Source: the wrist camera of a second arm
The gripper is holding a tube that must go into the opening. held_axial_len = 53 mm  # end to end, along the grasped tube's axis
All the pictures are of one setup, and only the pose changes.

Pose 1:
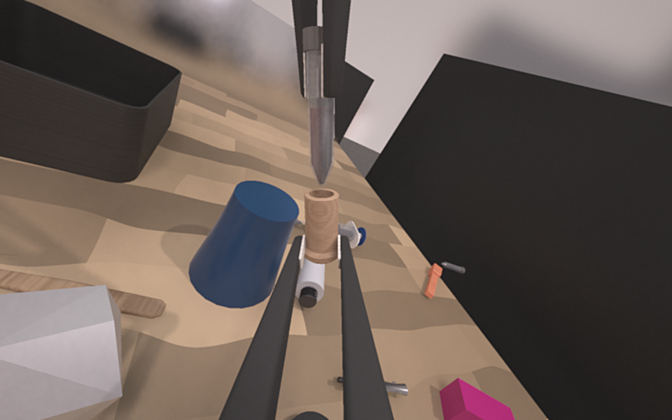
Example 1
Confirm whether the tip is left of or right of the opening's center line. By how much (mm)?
0.0 mm
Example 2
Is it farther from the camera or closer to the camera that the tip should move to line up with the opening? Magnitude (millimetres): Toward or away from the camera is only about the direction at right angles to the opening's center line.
0.0 mm
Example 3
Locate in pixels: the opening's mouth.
[321, 193]

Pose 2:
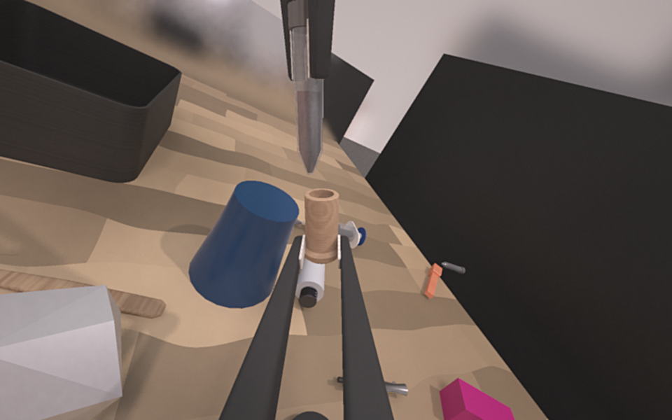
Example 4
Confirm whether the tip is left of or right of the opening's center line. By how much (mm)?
4.5 mm left
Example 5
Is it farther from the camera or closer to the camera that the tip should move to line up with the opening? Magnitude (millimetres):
2.8 mm farther
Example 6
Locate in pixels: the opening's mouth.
[321, 193]

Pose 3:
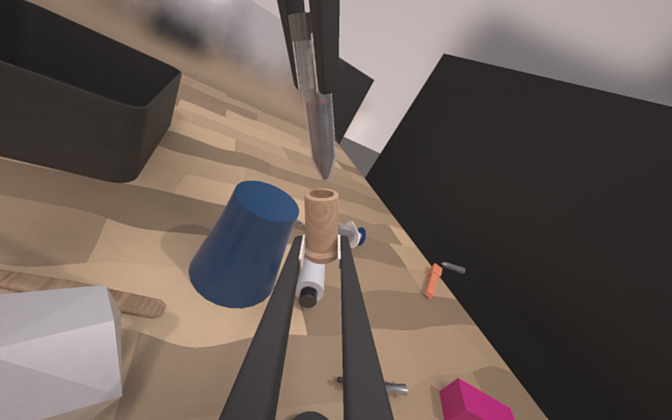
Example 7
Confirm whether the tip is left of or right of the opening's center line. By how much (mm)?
1.7 mm right
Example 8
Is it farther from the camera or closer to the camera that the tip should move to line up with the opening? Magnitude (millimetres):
1.8 mm farther
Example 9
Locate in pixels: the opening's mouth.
[321, 193]

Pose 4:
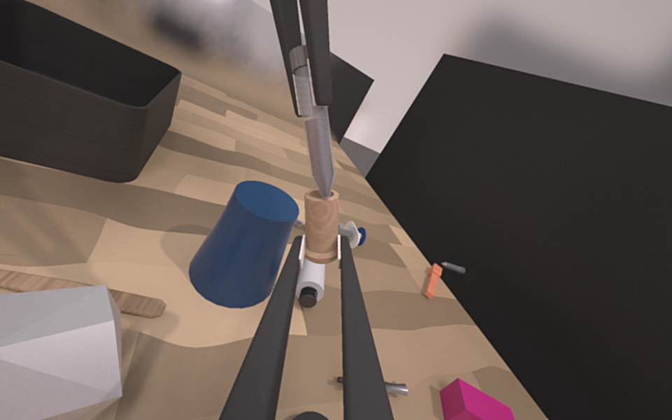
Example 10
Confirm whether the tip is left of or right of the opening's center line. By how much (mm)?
2.0 mm right
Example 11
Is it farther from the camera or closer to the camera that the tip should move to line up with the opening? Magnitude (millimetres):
6.8 mm farther
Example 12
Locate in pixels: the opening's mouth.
[321, 193]

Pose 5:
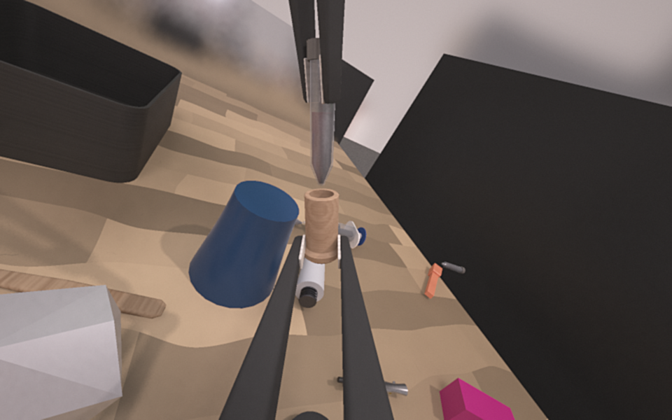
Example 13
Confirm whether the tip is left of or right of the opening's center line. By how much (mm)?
0.2 mm left
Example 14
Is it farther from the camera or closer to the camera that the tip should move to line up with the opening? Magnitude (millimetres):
6.0 mm closer
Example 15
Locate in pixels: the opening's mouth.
[321, 193]

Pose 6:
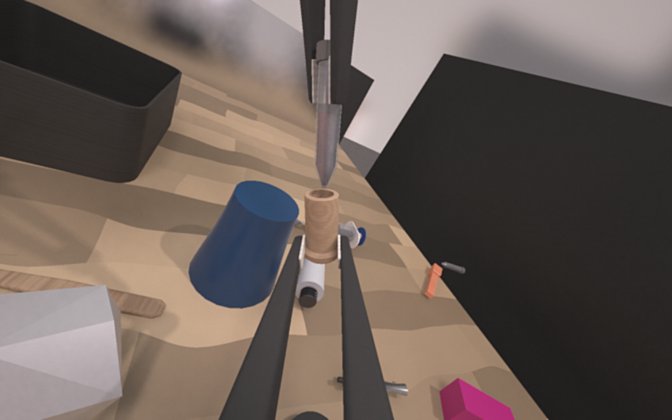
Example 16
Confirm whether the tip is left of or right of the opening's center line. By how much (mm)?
1.1 mm right
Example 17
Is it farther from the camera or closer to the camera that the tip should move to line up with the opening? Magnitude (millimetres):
2.7 mm closer
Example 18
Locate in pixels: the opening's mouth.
[321, 193]
